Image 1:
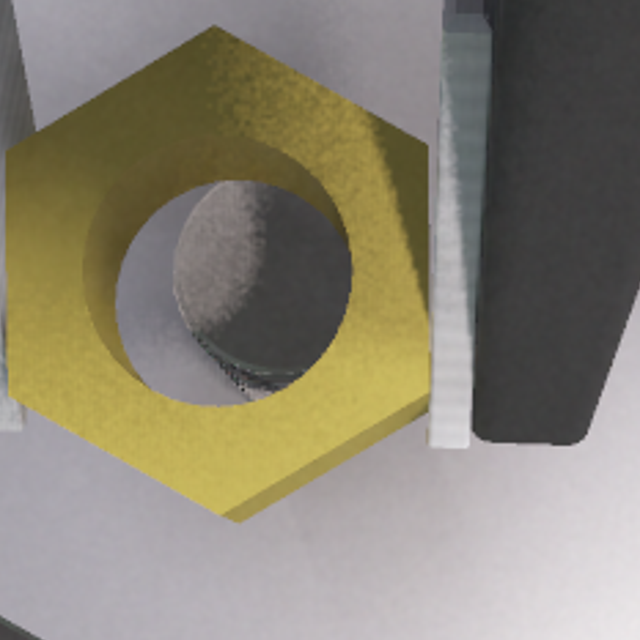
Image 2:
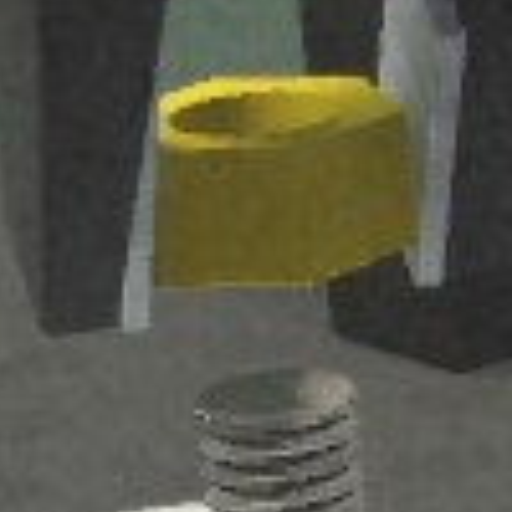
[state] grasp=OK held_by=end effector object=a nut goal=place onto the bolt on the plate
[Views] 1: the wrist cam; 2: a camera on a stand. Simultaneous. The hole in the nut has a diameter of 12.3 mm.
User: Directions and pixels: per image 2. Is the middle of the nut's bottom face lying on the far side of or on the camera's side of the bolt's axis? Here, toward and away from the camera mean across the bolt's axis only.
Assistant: far side

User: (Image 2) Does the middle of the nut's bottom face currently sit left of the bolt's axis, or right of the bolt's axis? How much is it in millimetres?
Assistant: right, 1 mm

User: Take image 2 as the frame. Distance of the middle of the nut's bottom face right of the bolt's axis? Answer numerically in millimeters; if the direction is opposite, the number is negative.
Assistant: 1

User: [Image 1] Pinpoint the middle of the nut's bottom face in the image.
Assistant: (237, 303)

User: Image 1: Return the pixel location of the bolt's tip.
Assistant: (278, 268)

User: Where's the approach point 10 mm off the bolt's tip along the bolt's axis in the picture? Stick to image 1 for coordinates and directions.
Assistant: (264, 236)

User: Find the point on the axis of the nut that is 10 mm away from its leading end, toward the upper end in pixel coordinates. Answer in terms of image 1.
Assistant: (217, 271)

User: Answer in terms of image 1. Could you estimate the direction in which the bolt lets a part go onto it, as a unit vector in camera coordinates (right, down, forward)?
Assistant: [0.03, -0.04, 1.00]

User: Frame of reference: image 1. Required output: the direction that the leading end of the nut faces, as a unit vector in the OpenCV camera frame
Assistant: [0.03, -0.04, 1.00]

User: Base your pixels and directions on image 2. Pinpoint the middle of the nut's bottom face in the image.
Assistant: (267, 250)

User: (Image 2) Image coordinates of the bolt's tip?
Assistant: (274, 391)

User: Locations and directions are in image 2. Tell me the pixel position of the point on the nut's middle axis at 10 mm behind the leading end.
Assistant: (253, 115)

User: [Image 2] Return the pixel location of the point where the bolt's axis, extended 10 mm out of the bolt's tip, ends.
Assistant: (260, 257)

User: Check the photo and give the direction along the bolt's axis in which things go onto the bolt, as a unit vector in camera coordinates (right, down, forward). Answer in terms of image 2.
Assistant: [0.06, 0.94, 0.34]

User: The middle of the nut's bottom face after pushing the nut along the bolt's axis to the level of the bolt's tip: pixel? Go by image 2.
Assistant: (280, 377)

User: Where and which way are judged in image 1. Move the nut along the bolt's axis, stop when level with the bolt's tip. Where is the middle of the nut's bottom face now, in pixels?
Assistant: (253, 328)
